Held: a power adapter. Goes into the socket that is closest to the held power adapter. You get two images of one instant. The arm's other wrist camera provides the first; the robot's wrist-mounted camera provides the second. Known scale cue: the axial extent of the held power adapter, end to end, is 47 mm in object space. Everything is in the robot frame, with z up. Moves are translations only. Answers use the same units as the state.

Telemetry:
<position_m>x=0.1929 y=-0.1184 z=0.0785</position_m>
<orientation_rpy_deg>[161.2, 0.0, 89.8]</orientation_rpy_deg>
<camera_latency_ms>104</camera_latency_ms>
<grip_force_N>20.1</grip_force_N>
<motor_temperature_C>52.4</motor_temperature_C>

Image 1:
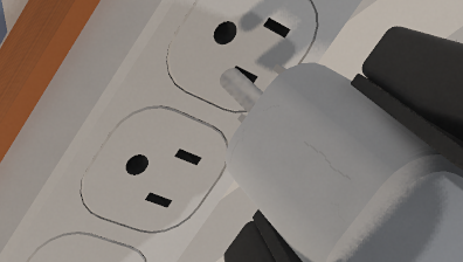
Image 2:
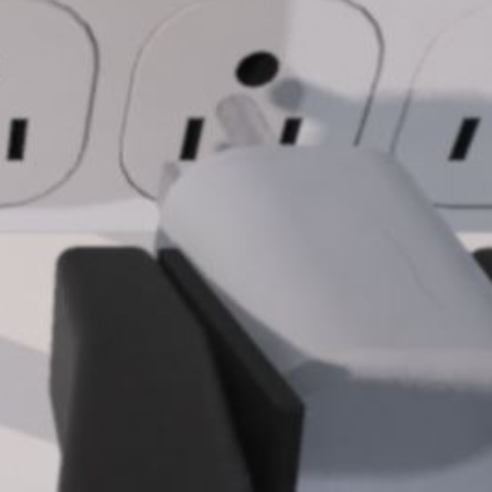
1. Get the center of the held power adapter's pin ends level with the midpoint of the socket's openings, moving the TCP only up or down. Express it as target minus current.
x=0.0000 y=0.0000 z=-0.0099
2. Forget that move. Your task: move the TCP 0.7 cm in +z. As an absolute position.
x=0.1929 y=-0.1184 z=0.0855
